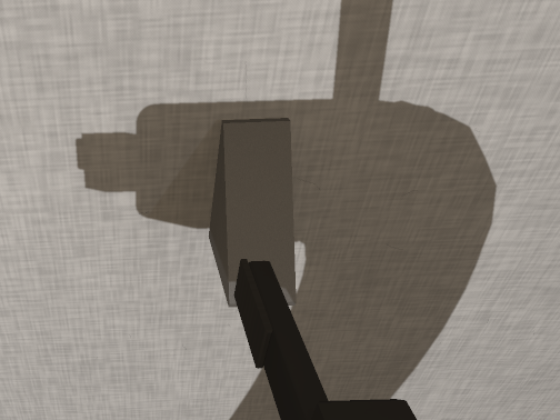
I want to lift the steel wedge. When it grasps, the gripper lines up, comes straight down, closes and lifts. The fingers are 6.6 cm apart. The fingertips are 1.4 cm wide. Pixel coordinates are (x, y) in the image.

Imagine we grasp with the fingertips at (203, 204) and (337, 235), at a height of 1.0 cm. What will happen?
It's held firmly, and lifts cleanly.
